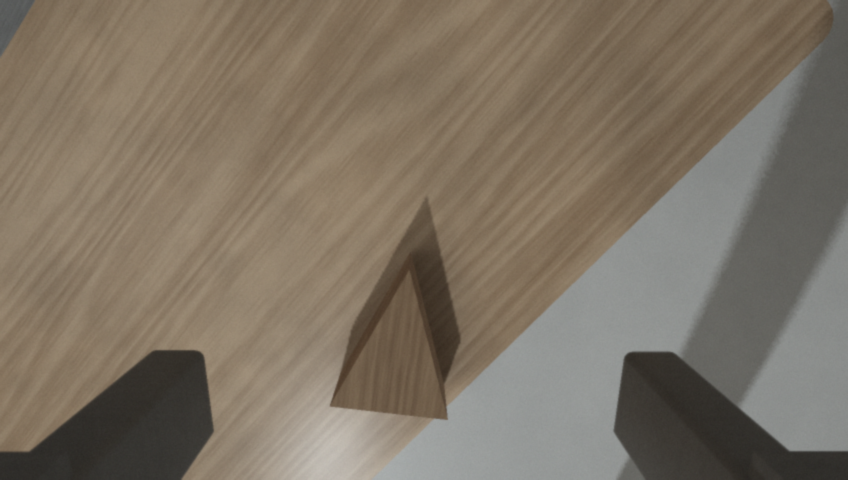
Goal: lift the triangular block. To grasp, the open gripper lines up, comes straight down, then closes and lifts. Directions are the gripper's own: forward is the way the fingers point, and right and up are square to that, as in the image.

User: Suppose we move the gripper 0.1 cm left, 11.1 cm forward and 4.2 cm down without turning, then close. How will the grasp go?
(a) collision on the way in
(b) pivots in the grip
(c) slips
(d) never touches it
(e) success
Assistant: e

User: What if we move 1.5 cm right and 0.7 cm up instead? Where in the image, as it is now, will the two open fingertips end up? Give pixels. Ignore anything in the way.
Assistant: (276, 365) and (685, 366)

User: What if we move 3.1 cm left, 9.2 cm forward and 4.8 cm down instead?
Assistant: (249, 363) and (447, 364)

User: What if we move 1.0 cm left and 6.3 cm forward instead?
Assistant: (264, 291) and (513, 292)
